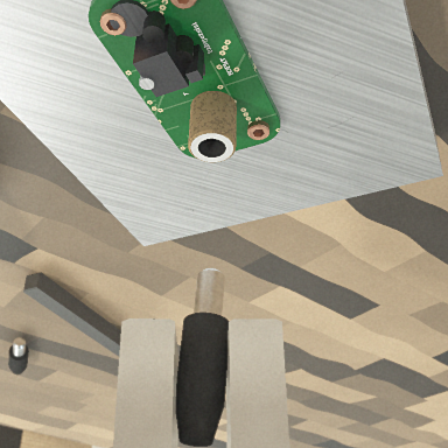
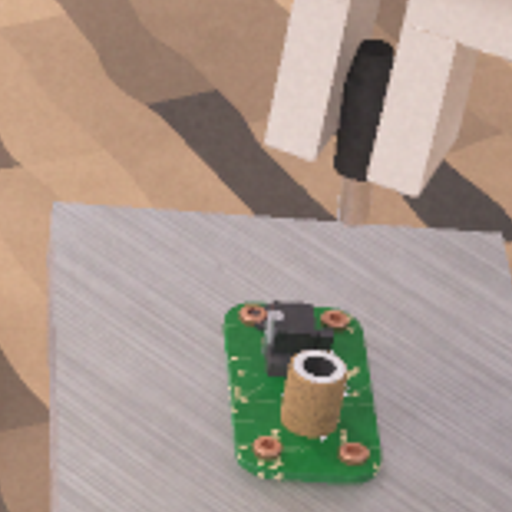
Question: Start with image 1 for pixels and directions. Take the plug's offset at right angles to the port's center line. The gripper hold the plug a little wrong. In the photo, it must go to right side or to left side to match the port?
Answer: Left side
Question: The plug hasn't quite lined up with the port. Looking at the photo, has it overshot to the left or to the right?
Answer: It has overshot to the right.
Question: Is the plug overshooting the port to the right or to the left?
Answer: right
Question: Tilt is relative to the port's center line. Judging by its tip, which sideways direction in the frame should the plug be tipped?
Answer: Left
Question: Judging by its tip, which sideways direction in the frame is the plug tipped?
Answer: Right
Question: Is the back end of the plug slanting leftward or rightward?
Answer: It slants leftward.
